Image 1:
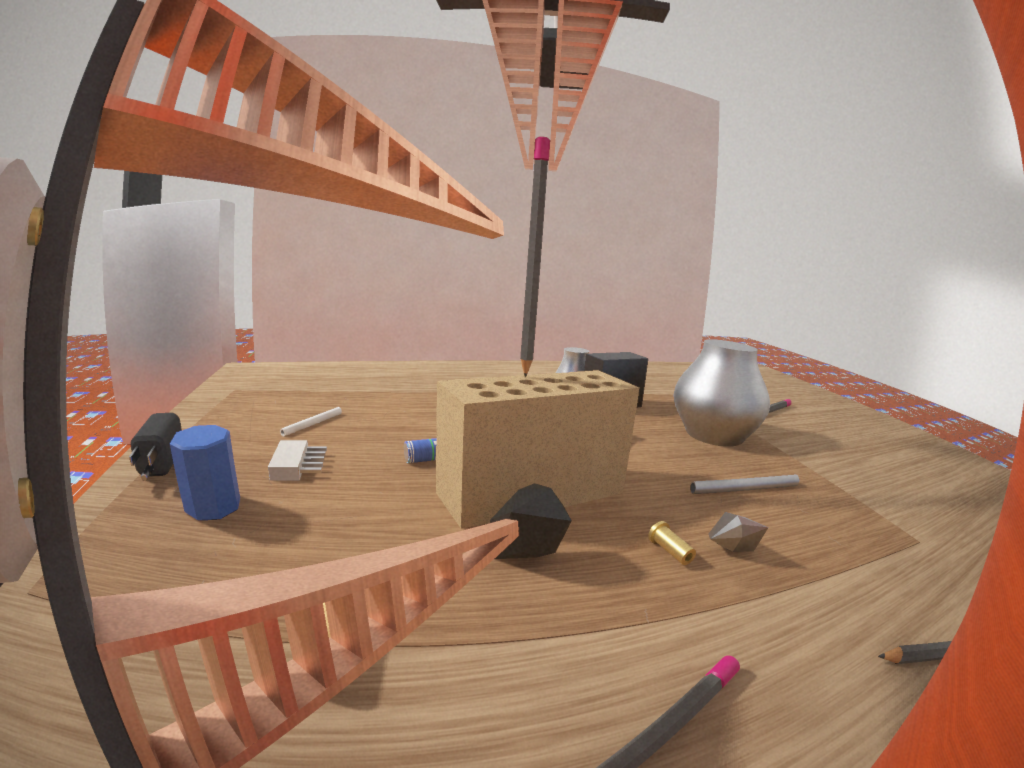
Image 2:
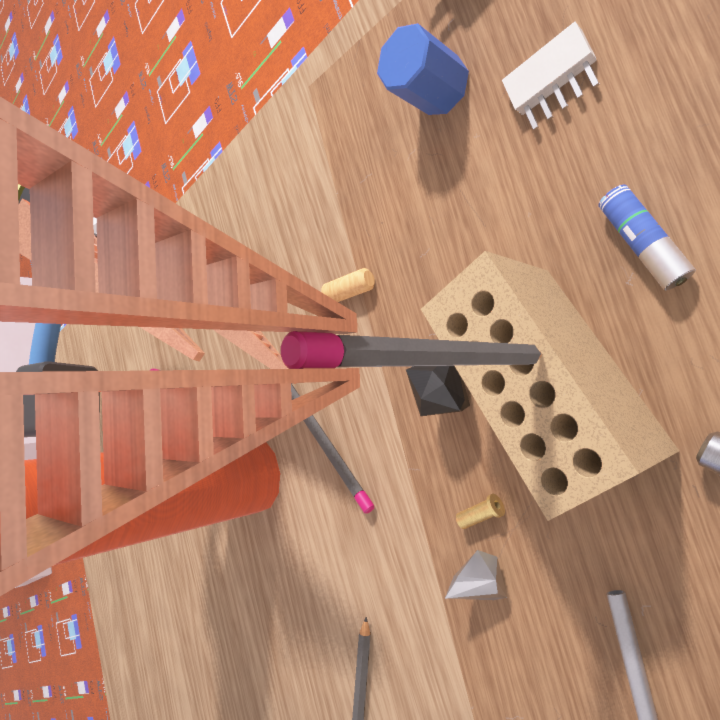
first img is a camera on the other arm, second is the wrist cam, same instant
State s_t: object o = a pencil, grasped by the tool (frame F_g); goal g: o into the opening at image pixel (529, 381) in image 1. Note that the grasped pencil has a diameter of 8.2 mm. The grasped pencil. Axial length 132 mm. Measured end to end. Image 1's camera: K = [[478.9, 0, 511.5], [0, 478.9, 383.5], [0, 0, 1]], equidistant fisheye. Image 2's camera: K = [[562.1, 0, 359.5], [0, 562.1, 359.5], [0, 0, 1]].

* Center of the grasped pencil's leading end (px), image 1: [525, 377]
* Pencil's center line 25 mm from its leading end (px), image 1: [528, 333]
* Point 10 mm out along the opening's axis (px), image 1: [530, 363]
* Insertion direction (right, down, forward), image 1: [-0.06, 0.96, 0.27]
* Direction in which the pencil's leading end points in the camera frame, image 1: [-0.07, 0.96, 0.26]
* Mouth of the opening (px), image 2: [521, 362]
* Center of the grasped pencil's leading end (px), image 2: [541, 354]
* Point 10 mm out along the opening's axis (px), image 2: [509, 362]
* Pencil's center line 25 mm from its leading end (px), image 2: [513, 354]
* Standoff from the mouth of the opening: 0.2 mm
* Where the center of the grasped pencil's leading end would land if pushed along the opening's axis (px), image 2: [541, 354]
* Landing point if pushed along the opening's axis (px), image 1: [525, 377]
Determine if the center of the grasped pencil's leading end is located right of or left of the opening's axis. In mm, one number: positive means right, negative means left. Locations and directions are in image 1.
-2.3
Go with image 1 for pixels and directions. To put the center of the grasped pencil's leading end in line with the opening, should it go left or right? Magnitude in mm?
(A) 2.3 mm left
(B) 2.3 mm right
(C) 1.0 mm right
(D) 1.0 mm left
B
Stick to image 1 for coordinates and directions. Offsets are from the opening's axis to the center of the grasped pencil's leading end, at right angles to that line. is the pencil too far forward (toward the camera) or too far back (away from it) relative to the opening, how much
too far back, 8.7 mm
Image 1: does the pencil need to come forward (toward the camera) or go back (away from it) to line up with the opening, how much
forward, 8.7 mm
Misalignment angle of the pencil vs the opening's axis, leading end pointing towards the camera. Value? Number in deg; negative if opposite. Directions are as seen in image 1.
0
